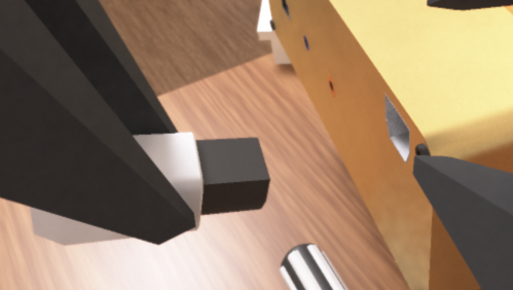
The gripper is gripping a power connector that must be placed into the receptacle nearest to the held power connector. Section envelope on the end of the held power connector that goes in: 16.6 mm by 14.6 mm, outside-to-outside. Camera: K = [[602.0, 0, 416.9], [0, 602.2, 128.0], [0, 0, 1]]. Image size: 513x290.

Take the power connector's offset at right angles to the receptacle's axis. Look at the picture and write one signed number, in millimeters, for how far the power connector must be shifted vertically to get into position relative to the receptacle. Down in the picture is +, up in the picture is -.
-0.8 mm

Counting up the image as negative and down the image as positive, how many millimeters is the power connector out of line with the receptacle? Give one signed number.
+0.8 mm

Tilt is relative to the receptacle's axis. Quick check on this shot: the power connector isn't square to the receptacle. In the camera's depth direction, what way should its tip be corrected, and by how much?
Toward the camera, 10°

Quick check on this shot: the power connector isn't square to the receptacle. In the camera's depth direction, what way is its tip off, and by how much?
Away from the camera, 10°

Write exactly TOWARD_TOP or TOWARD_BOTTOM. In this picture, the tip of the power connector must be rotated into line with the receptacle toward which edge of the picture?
TOWARD_TOP

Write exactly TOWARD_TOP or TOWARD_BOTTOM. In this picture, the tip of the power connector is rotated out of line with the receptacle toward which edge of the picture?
TOWARD_BOTTOM
